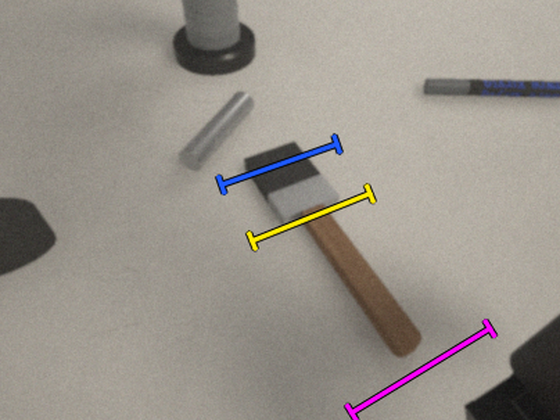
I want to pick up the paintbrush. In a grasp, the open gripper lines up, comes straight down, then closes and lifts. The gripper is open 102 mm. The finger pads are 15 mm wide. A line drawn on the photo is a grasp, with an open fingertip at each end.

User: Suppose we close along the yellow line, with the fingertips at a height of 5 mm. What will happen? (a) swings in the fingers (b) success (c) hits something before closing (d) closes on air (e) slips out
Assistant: b
